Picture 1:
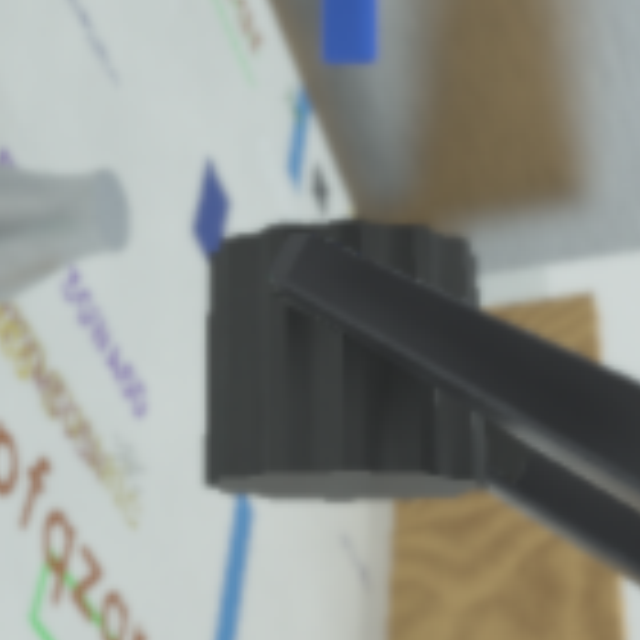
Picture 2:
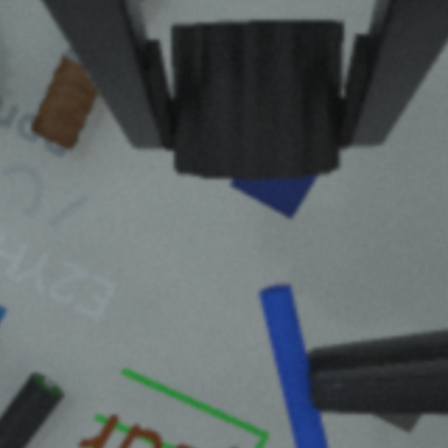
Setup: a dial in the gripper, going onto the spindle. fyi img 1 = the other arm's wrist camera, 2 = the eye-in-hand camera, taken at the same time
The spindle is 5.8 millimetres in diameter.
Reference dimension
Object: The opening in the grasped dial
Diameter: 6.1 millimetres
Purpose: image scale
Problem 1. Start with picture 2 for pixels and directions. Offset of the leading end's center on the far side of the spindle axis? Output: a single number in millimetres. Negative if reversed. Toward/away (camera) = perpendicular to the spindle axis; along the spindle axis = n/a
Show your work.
Picture 2: leading end at (255, 169), spindle at (274, 289)
Picture 1: leading end at (341, 256), spindle at (350, 60)
Let g be the gap along the axis, d the offset away from picture 2's camera, and s the offset to the right in picture 2
s ≈ 1.5 mm
In picture 2 it looks 20.5 mm out along the axis: 0.97 g + 0.24 d = 20.5
In picture 1 it looks -1.0 mm across the axis (right is positive): -1.0 d - 0.03 s = -1.0
Solving: g = 20.9 mm, d = 1.0 mm
Answer: 1.0

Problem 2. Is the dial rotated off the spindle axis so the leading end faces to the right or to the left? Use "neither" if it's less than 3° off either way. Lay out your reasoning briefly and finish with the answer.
Leading end at (255, 169)
20 mm back along its center line: (256, 46)
If it were straight, that would be at (228, 50)
The difference has a component of 28.4 px to the right
At about 6.17 px/mm, that's 28.4 / 6.17 = 4.6 mm
Its tail end leans asin(4.6 / 20) = 13° that way, so its leading end points to the left
Answer: Left
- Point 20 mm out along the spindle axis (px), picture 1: (351, 247)
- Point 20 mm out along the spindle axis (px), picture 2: (248, 177)
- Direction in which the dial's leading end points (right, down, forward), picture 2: [0.02, 0.97, 0.26]
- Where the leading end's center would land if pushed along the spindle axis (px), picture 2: (283, 285)
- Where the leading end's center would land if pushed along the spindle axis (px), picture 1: (340, 58)
